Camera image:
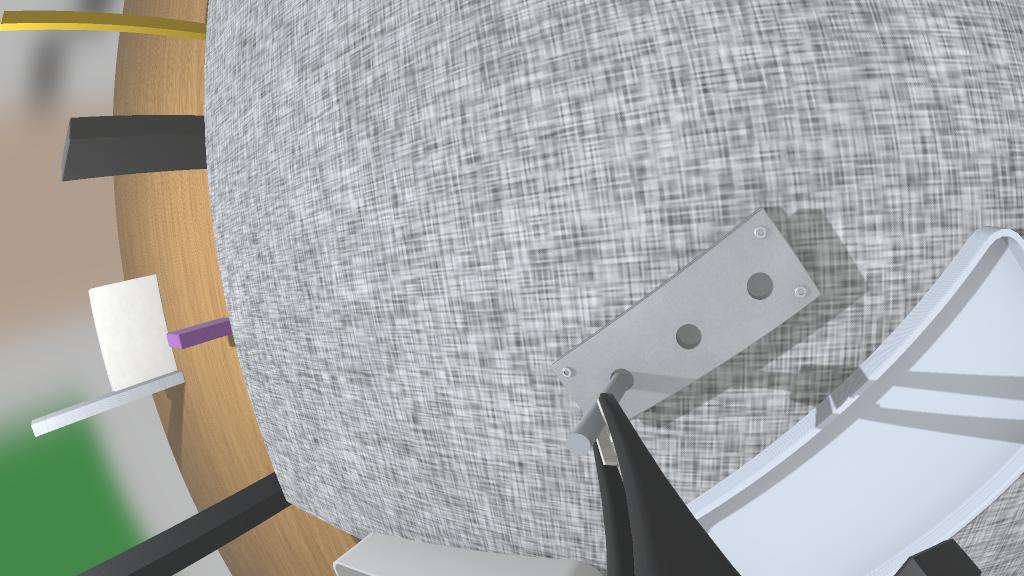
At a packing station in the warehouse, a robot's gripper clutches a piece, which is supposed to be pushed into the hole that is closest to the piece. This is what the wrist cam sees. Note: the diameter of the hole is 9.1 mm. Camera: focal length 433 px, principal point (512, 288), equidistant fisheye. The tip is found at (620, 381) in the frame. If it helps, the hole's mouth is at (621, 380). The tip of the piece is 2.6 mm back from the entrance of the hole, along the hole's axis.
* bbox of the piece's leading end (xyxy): [611, 372, 629, 390]
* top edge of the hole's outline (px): (623, 368)
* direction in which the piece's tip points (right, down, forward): [0.47, -0.19, 0.86]
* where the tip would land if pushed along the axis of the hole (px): (622, 379)
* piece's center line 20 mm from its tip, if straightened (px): (605, 405)
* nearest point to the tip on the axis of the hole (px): (620, 382)
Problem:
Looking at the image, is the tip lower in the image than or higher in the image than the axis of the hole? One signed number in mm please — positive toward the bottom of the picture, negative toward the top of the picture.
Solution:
0
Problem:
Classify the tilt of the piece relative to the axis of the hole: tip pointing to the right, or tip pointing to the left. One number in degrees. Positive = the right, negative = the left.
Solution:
0.0
